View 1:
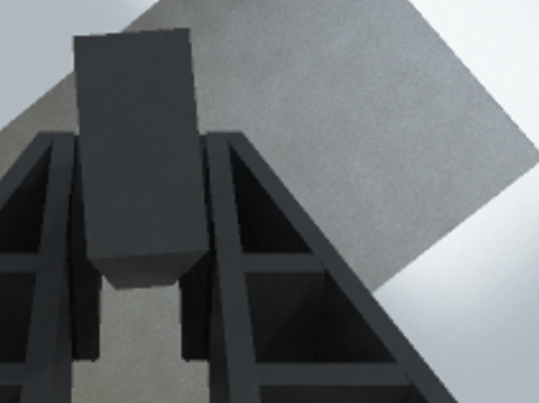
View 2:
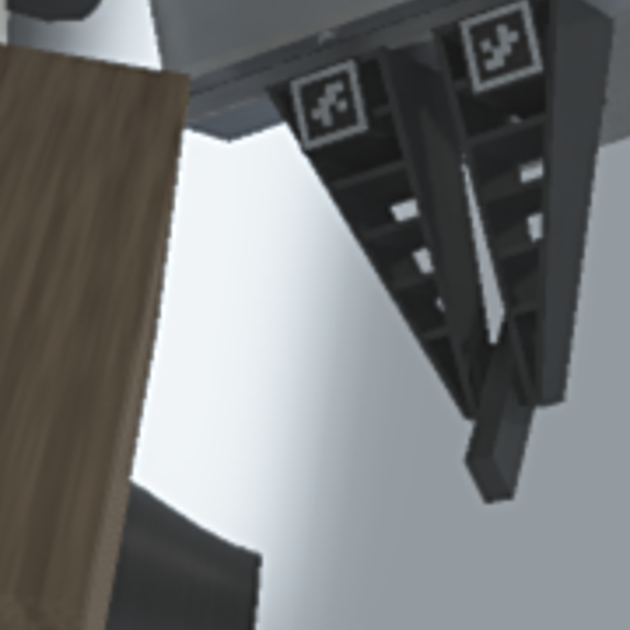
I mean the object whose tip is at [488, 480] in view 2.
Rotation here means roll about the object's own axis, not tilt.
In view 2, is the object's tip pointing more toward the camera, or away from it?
Toward
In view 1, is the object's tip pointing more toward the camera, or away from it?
Away
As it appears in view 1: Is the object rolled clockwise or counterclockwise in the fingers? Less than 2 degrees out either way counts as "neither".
Counterclockwise
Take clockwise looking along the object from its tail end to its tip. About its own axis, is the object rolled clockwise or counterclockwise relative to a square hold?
Counterclockwise
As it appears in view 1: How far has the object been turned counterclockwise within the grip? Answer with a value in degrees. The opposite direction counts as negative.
4.4
